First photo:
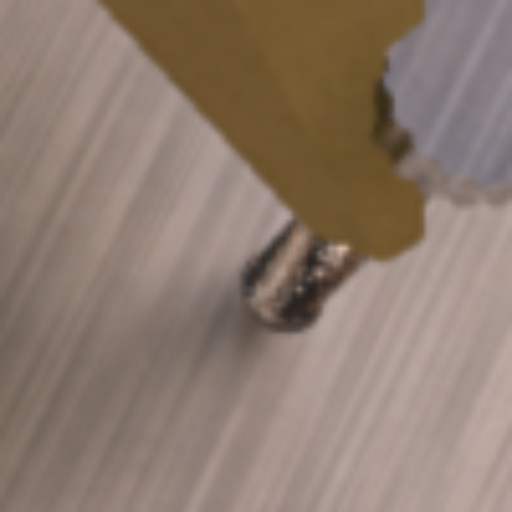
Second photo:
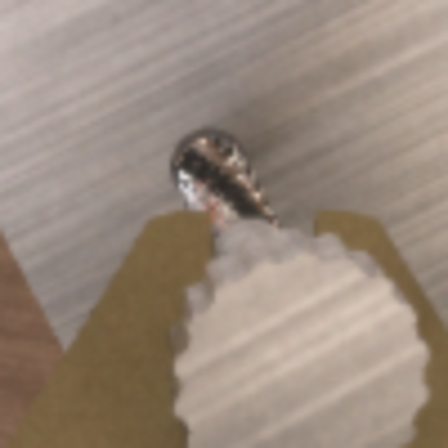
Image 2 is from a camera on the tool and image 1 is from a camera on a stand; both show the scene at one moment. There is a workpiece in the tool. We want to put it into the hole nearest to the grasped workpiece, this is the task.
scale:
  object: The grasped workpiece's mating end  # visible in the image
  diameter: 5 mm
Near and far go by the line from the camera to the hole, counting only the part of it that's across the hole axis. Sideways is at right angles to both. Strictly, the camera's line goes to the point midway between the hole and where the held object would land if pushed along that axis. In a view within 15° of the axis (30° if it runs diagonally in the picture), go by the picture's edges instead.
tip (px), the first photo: [283, 286]
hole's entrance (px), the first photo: [282, 290]
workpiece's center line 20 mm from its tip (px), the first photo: [384, 185]
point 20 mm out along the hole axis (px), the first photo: [421, 165]
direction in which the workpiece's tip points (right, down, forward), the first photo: [-0.25, 0.26, 0.93]
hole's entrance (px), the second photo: [209, 166]
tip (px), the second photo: [210, 170]
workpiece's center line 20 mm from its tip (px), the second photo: [248, 257]
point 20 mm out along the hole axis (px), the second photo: [197, 253]
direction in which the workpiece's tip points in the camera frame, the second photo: [-0.15, -0.07, 0.99]
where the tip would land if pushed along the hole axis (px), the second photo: [210, 168]
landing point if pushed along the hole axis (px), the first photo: [279, 289]

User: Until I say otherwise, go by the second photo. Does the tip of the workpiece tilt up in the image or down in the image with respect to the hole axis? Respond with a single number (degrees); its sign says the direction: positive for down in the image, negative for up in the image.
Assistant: 0
